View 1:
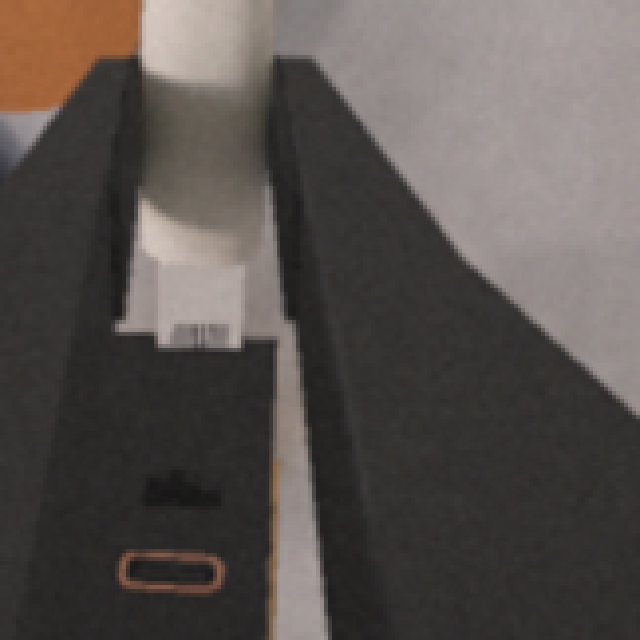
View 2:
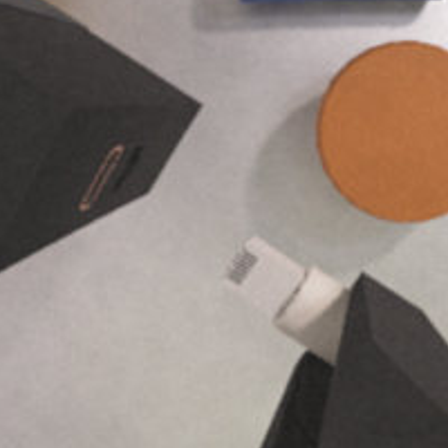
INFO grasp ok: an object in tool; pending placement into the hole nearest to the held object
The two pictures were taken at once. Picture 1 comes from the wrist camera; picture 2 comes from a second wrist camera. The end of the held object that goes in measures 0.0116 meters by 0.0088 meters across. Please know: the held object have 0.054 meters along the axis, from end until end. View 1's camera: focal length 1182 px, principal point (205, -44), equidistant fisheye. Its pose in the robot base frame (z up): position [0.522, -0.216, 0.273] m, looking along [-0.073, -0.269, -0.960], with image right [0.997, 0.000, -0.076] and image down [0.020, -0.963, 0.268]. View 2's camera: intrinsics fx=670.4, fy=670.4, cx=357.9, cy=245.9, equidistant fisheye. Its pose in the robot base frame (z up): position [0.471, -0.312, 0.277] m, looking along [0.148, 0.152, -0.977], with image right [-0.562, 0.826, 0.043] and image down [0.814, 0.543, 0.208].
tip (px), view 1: (199, 334)
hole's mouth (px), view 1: (182, 491)
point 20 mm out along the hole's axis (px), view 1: (181, 393)
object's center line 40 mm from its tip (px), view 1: (206, 74)
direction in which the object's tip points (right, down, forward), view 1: [-0.03, 0.96, 0.26]
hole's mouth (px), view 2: (127, 169)
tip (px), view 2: (236, 257)
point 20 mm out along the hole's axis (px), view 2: (199, 217)
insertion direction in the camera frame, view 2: [-0.83, -0.54, -0.15]
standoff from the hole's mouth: 31.9 mm
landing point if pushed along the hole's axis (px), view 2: (119, 180)
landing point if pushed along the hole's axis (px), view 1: (199, 499)
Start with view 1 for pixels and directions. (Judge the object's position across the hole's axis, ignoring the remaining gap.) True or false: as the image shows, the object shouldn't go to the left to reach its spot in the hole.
False
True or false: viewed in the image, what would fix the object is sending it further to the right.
False
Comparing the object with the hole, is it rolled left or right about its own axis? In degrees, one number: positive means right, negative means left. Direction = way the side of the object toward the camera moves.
4
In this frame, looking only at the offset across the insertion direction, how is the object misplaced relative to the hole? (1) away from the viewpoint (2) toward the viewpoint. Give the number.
2
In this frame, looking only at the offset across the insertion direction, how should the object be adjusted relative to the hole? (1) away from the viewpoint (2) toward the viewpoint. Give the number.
1
